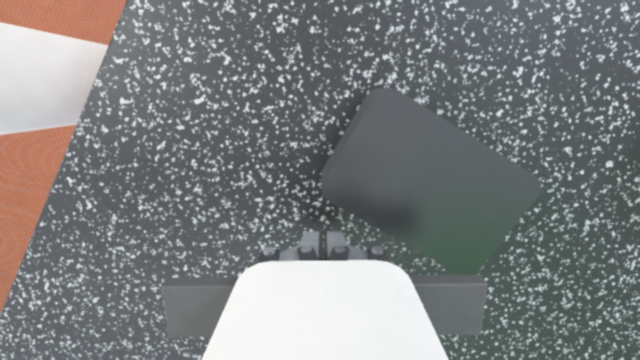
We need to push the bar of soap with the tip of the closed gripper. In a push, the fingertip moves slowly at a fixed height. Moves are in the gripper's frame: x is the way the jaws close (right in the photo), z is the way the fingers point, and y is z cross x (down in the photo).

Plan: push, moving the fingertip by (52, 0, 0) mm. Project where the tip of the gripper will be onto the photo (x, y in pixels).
(432, 240)

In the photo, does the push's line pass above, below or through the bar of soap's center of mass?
Below it

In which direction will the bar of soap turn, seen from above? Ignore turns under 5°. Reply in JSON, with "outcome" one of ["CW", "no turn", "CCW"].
{"outcome": "CCW"}

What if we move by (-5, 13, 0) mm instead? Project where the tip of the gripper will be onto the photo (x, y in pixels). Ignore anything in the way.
(312, 264)

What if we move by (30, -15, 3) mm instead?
(385, 208)

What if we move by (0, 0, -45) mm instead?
(323, 297)

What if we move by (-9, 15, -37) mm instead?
(300, 319)
